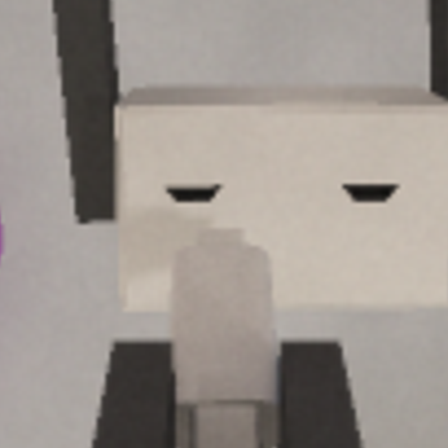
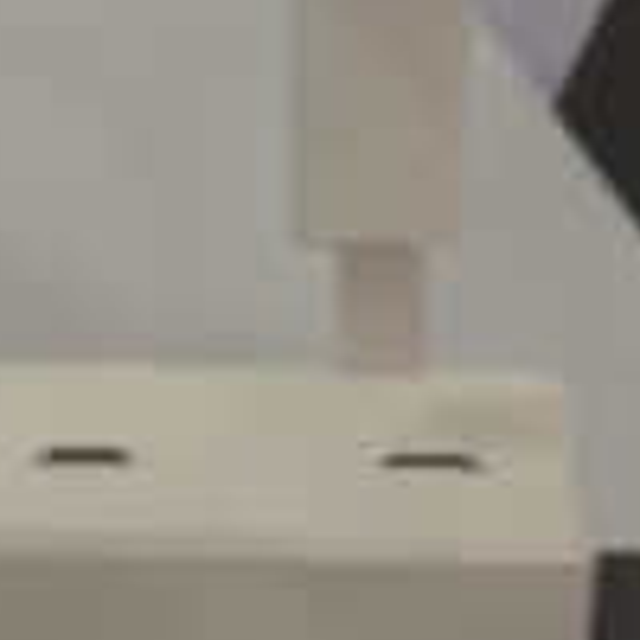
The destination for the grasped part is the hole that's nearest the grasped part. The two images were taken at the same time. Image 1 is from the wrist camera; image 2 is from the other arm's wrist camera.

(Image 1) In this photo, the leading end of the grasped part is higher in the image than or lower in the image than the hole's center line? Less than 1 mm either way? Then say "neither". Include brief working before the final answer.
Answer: Tip at [219, 233], hole at [192, 194]
Gap along the axis ≈ 4.7 mm
Pushed straight in, it lands at [219, 227]
Its miss has a component of 33.9 px toward the bottom of the picture
Scale that way ≈ 6.55 px/mm
Offset = 33.9 / 6.55 = 5.2 mm
=> Lower
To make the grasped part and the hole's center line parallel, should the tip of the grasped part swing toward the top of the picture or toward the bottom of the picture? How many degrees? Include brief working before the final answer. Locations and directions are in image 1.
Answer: Tip at [219, 233]
30 mm back along its center line: [222, 354]
If it were straight, that would be at [220, 273]
The difference has a component of 84.2 px toward the bottom of the picture
At about 7.63 px/mm, that's 84.2 / 7.63 = 11.0 mm
Its tail end leans asin(11.0 / 30) = 22° that way, so its tip points toward the top of the picture
=> Down, 22°
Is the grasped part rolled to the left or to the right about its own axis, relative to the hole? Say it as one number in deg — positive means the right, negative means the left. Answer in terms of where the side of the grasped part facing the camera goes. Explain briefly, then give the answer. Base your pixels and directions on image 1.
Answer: Across its tip, its midline runs from [197, 233] to [242, 232]
Matched to the hole, that would run from [197, 233] to [242, 232]
So it's rolled about 0°
=> 0
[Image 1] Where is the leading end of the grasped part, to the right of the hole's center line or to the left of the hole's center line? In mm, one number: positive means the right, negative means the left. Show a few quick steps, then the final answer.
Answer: Tip at [219, 233], hole at [192, 194]
Gap along the axis ≈ 4.7 mm
Pushed straight in, it lands at [219, 227]
Its miss has a component of 26.2 px to the right
Scale that way ≈ 6.66 px/mm
Offset = 26.2 / 6.66 = 3.9 mm
=> 3.9
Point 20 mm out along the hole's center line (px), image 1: [190, 215]
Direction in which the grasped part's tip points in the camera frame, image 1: [-0.05, -0.64, 0.76]
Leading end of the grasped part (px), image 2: [380, 376]
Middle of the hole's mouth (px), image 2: [430, 460]
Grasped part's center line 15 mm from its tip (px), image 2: [382, 184]
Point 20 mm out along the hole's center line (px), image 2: [438, 214]
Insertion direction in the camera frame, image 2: [0.00, 0.85, 0.52]
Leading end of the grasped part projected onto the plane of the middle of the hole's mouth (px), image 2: [379, 430]
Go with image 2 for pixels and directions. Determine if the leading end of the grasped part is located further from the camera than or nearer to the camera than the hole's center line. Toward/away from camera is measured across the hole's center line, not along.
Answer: Further
